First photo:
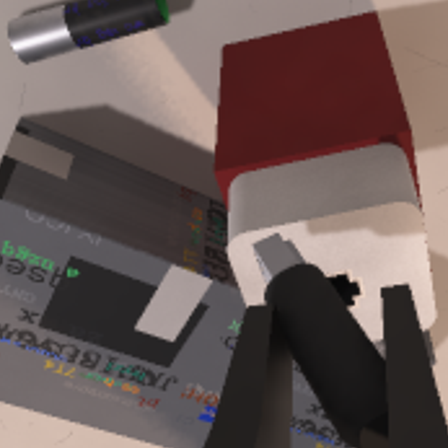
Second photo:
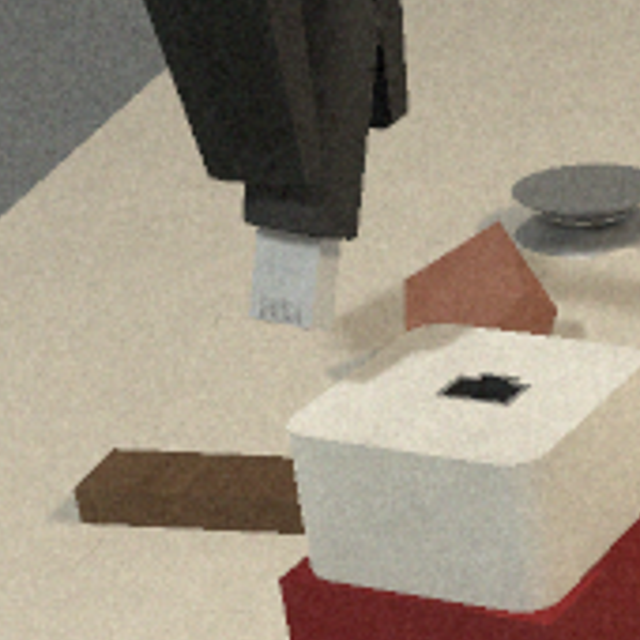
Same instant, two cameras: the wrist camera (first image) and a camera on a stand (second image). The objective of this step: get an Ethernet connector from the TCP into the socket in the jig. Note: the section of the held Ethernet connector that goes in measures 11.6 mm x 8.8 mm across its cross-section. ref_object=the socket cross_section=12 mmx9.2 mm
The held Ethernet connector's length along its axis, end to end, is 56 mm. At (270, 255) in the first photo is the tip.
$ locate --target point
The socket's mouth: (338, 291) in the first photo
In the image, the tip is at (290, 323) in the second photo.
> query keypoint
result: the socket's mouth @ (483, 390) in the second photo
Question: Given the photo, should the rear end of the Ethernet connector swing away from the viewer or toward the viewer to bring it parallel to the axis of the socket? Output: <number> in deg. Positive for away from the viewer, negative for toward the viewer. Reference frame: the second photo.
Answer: -15
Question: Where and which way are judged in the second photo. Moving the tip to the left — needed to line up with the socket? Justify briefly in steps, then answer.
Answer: Tip at (290, 323), socket at (483, 390)
Gap along the axis ≈ 13.4 mm
Pushed straight in, it lands at (303, 398)
Its miss has a component of 179.1 px to the left
Scale that way ≈ 6.08 px/mm
Offset = 179.1 / 6.08 = 29.5 mm
Final answer: No
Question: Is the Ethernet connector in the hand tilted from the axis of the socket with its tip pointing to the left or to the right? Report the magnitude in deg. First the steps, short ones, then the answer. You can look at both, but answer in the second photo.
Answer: Tip at (290, 323)
30 mm back along its center line: (308, 137)
If it were straight, that would be at (260, 143)
The difference has a component of 46.8 px to the right
At about 6.48 px/mm, that's 46.8 / 6.48 = 7.2 mm
Its rear end leans asin(7.2 / 30) = 14° that way, so its tip points to the left
Final answer: 14 degrees left
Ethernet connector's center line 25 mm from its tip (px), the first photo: (314, 324)
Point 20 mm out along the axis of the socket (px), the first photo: (345, 346)
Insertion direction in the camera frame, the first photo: [-0.06, -0.68, 0.73]
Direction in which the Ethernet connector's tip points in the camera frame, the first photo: [-0.41, -0.62, 0.67]
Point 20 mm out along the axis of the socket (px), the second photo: (469, 277)
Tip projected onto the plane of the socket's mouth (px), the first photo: (269, 220)
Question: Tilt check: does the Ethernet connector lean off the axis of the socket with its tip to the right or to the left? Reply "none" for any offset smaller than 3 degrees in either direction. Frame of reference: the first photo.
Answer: Left
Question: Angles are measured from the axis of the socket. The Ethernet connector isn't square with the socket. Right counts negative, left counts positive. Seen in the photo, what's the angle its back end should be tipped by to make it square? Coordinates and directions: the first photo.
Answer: 21°
